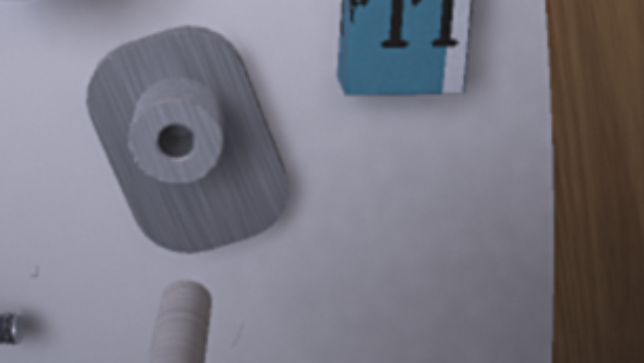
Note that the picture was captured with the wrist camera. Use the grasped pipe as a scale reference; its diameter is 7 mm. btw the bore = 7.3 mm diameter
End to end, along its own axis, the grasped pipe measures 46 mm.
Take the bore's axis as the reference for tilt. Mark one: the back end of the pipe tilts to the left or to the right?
left

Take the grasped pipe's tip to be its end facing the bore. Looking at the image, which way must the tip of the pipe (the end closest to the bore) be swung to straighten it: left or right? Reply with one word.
left

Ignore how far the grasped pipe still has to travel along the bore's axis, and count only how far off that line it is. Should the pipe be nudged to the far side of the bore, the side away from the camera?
No

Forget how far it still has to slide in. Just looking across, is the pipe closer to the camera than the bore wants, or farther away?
farther away

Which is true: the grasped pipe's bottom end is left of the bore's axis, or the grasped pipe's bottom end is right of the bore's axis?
right

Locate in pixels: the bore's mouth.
(175, 142)

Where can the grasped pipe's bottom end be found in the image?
(186, 300)

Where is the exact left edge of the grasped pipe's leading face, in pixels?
(161, 298)

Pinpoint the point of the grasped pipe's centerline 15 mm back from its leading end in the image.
(176, 359)

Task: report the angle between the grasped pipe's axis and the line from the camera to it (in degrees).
31.4 degrees

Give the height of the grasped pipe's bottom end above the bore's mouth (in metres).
0.0547 m

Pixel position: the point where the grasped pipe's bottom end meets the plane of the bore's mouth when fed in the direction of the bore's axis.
(196, 151)
